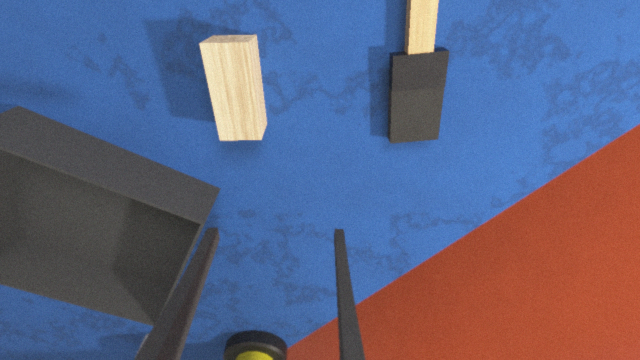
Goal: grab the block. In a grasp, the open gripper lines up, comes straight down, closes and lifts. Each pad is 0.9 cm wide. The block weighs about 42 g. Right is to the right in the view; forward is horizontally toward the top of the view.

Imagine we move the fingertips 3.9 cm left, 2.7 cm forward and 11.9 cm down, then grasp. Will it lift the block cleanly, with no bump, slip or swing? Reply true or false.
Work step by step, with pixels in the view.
Open fingertips: (203, 105) and (279, 106)
Their height above the table: 0.9 cm
Way in: clear.
The fingers overlap it by 2.2 cm from their tips.
Width at the pads: 3.1 cm
Once gripped, the pads press on it head-on.
Weight: about 42 g
Center of mass: (237, 88), 1.5 cm horizontally from the middle of where it's gripped
The pads can hold that.
Answer: true

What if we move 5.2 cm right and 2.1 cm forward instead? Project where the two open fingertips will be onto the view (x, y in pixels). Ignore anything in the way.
(317, 200) and (440, 201)

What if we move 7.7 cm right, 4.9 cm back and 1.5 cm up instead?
(360, 314) and (466, 315)

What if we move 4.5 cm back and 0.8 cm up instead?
(228, 299) and (332, 300)

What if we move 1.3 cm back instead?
(222, 250) and (333, 251)
